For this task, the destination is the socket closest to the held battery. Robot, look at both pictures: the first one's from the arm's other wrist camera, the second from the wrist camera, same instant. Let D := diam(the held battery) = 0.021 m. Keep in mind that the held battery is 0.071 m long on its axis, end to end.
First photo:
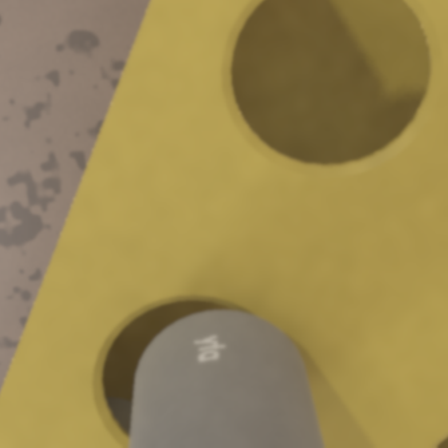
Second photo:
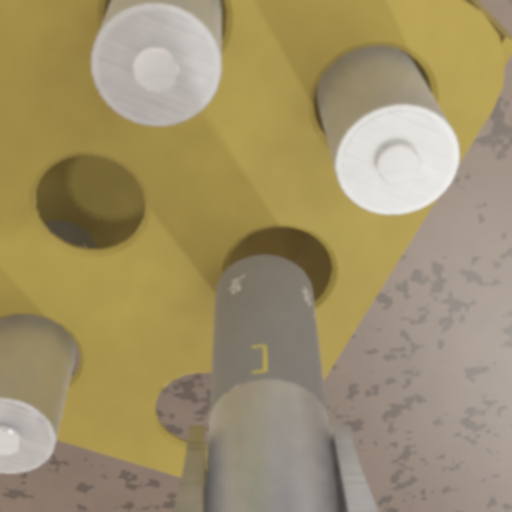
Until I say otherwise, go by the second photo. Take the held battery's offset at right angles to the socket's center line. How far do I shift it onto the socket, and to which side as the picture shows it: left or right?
4 mm to the right

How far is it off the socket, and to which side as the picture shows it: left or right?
4 mm to the left

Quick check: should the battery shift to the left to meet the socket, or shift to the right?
It should shift to the right.

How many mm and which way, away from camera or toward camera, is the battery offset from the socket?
2 mm away from the camera.

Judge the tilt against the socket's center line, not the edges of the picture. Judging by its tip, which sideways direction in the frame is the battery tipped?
Right

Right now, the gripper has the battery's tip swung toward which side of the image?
Right

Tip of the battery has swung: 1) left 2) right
2
